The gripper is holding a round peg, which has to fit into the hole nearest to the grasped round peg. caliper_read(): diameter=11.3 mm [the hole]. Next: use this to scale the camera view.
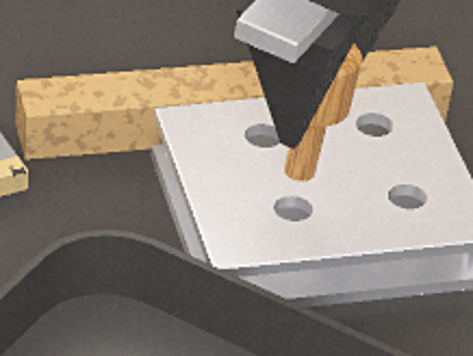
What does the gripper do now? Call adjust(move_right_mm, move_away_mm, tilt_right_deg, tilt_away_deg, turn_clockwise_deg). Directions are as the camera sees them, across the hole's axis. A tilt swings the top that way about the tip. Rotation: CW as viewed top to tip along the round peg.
adjust(-0.1, -3.6, -4, 1, 0)

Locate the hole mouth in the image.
x=293, y=208

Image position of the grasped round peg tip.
x=299, y=170

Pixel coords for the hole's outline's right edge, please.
x=313, y=210

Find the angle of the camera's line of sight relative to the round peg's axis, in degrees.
51.7

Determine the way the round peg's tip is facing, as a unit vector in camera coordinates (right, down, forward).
[-0.07, 0.60, 0.80]

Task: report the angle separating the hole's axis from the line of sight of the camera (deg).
51.9

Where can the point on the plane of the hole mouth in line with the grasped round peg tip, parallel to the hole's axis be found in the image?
x=294, y=200

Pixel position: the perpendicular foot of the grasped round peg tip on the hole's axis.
x=297, y=178
